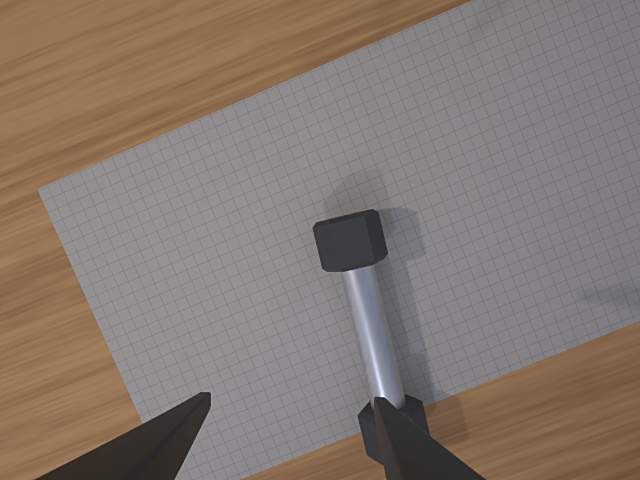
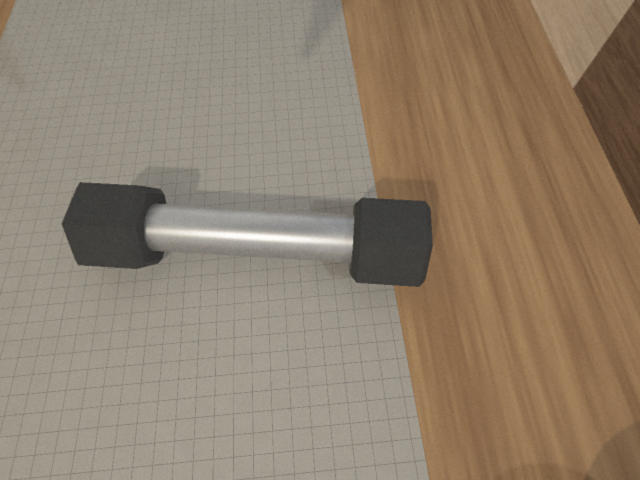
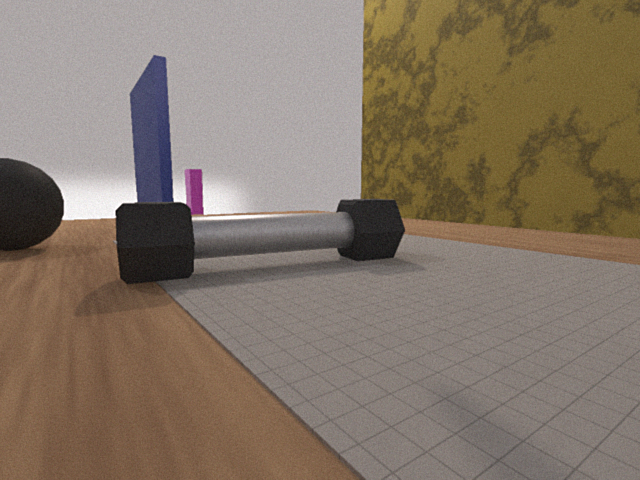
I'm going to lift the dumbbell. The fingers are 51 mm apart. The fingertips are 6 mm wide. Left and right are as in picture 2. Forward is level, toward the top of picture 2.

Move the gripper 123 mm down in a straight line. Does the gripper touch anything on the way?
No.
